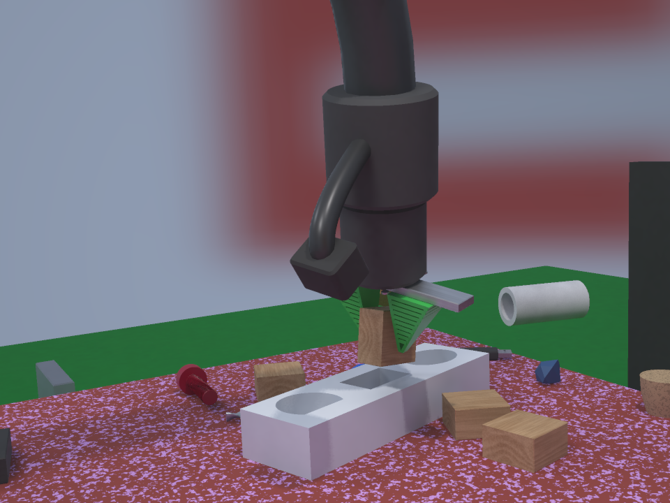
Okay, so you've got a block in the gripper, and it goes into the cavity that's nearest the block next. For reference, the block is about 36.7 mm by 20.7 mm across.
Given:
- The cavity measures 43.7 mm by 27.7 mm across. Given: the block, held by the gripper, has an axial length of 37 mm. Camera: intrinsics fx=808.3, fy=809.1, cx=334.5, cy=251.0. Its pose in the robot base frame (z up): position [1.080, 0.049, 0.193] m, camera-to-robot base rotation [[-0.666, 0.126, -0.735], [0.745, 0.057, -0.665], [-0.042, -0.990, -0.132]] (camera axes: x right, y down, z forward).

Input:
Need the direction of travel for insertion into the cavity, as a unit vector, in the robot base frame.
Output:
[0.00, 0.00, -1.00]
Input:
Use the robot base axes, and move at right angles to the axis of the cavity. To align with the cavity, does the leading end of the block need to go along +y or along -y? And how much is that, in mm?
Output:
-y, 11 mm
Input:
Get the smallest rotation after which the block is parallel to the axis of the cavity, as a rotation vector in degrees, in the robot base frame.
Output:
[0, 8, 0]
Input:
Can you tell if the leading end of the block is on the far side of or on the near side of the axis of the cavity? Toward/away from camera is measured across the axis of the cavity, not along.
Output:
Near side
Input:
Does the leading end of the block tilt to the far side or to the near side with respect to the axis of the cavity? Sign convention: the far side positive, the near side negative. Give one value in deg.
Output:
-6
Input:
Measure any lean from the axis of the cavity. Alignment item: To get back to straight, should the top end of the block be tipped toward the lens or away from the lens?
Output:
The top end should be tipped 6° toward the lens.
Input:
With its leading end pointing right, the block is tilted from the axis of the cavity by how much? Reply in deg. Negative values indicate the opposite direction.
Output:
-4
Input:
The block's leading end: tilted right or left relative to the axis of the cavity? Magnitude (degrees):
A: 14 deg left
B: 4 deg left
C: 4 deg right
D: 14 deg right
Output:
B
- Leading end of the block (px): (386, 362)
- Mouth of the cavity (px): (375, 378)
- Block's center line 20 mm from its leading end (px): (387, 332)
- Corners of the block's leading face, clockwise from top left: (358, 362), (392, 357), (414, 361), (380, 366)
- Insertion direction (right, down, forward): [0.04, 0.99, 0.13]
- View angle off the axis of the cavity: 73 deg
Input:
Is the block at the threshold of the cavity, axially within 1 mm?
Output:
No
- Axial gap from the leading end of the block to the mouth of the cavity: 13 mm
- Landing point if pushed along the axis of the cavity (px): (387, 380)
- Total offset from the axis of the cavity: 11 mm
